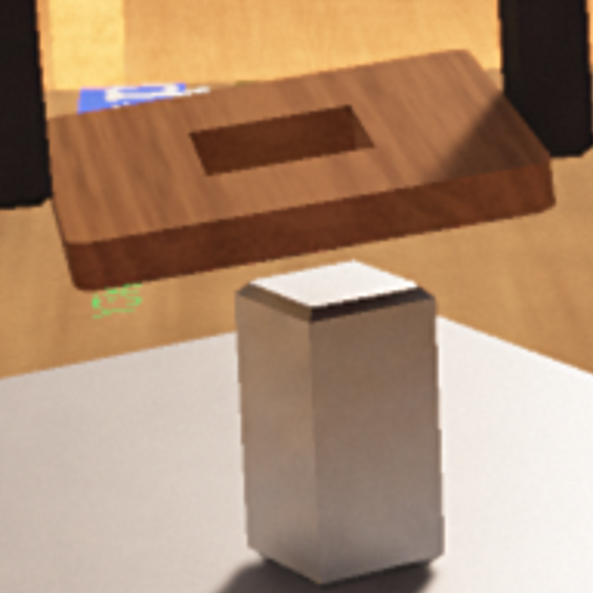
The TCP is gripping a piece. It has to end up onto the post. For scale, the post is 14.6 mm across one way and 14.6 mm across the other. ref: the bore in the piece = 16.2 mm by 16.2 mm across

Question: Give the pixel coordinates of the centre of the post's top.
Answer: (333, 283)
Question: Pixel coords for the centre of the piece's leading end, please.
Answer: (286, 186)
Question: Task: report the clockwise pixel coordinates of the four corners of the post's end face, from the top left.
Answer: (249, 281), (354, 261), (418, 285), (312, 306)
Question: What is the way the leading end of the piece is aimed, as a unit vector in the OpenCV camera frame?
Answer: [0.13, 0.94, 0.33]
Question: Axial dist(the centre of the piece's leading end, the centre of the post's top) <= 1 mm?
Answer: no
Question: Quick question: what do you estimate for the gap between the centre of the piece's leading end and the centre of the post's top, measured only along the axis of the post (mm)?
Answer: 11.1
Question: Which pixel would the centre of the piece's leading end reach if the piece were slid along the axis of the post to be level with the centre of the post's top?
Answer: (292, 297)
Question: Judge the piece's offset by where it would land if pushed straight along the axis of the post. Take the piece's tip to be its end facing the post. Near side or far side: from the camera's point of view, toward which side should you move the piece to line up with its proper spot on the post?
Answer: Far side
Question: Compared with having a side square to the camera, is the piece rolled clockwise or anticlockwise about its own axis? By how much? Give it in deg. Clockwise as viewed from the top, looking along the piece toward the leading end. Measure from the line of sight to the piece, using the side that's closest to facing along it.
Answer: 5.3° anticlockwise
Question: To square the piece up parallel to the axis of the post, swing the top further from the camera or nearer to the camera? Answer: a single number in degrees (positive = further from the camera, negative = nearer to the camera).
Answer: 3.3
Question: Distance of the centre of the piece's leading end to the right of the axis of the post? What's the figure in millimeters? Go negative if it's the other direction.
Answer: -4.2
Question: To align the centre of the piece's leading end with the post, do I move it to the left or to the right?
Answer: right
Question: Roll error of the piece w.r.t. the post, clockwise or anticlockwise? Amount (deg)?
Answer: 23.1° clockwise
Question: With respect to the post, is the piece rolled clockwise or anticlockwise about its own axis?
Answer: clockwise
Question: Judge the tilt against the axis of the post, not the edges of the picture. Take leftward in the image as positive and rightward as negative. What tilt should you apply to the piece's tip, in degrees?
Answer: 5.4°
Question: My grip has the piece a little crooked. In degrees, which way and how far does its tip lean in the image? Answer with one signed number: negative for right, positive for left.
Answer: -5.4°
